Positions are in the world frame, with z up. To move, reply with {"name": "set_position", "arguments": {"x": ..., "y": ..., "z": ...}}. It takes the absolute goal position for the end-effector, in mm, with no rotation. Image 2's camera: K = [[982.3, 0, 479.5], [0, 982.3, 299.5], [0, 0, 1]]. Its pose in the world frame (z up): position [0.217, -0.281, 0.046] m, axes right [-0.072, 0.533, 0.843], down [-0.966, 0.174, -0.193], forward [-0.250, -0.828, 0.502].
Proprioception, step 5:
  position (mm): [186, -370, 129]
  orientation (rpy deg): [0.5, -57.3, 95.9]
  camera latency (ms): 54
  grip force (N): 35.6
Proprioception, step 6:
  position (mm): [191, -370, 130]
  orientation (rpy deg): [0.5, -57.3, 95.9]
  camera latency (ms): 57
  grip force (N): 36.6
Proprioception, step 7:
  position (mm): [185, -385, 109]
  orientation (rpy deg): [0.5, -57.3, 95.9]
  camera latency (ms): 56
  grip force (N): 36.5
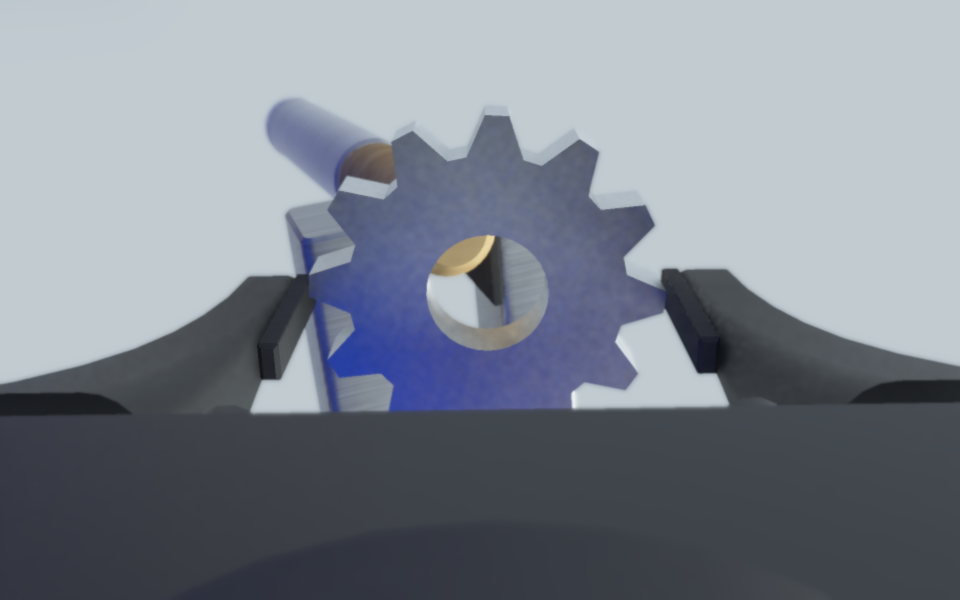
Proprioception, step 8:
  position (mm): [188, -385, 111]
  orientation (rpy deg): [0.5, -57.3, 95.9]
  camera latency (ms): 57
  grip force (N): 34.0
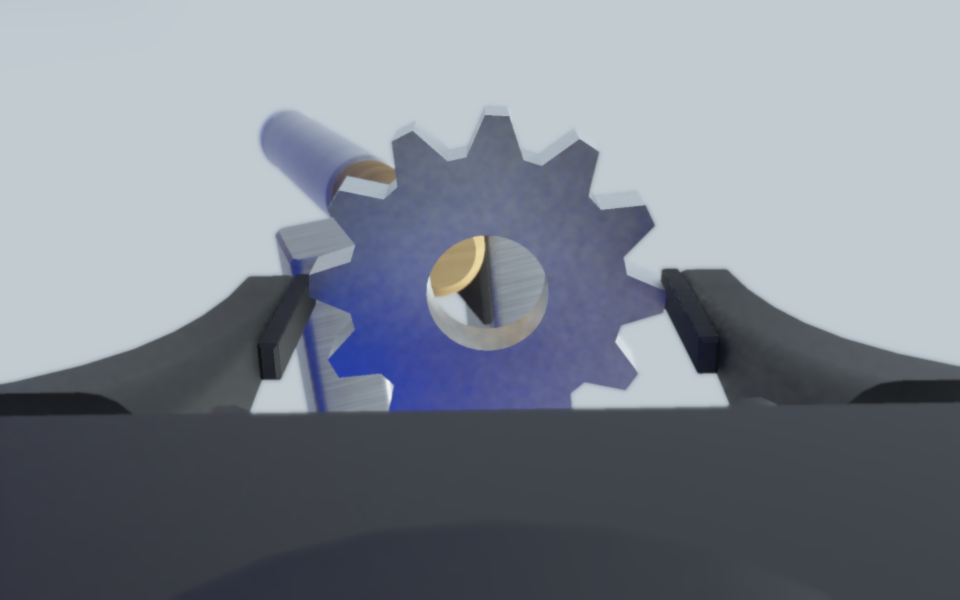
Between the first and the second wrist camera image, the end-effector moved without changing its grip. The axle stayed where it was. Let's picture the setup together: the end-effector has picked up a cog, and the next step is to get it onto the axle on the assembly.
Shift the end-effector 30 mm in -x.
{"name": "set_position", "arguments": {"x": 158, "y": -385, "z": 111}}

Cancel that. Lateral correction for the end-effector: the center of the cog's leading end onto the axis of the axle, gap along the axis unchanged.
{"name": "set_position", "arguments": {"x": 189, "y": -386, "z": 108}}
